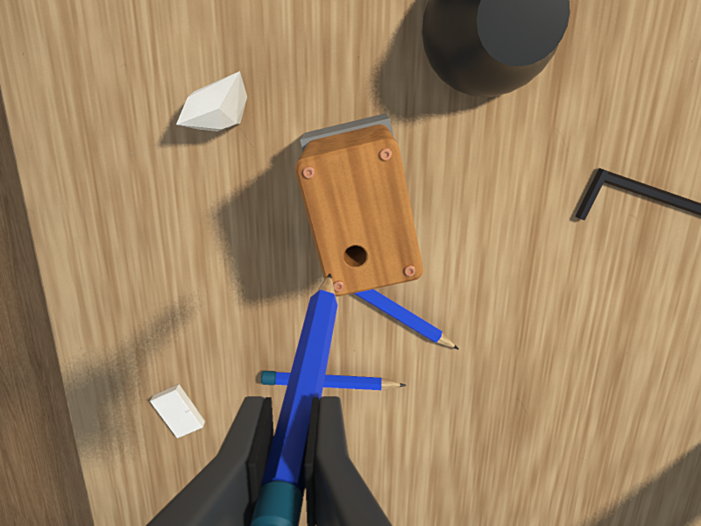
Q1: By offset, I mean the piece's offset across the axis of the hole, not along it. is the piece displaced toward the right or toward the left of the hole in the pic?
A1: toward the left

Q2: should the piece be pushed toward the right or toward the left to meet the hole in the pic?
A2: toward the right

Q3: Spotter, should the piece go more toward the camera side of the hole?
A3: No

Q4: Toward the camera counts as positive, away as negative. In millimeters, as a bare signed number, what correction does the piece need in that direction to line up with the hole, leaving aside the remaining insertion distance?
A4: -7.8

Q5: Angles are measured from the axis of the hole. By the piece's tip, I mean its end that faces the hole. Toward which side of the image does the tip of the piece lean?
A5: Right

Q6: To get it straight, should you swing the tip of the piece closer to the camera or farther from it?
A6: farther

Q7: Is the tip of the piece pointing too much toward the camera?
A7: Yes

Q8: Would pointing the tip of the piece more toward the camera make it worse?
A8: Yes
